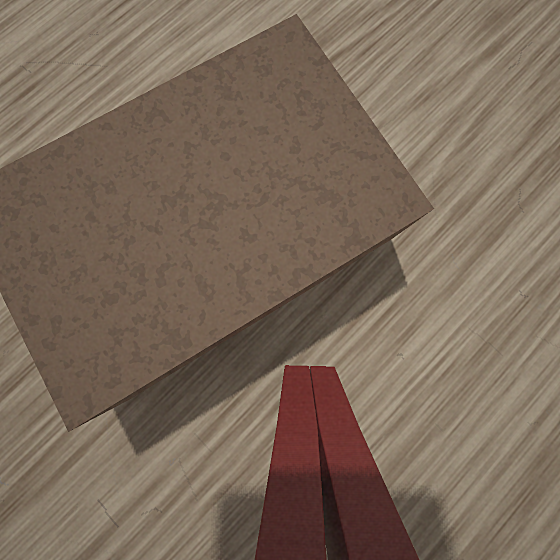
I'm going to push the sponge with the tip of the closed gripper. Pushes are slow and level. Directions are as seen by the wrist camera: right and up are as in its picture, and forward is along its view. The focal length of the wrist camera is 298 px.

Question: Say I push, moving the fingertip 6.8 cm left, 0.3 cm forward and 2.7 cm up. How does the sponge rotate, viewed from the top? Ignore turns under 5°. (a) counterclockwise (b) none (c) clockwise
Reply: c

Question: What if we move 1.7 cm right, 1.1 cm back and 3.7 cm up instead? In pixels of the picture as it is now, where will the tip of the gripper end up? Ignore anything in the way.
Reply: (376, 264)

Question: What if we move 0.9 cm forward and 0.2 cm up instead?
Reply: (305, 371)

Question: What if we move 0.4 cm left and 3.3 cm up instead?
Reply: (295, 278)

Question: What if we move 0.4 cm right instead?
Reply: (322, 387)

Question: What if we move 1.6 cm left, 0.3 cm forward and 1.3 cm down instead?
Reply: (257, 426)

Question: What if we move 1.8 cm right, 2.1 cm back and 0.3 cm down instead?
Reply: (391, 430)
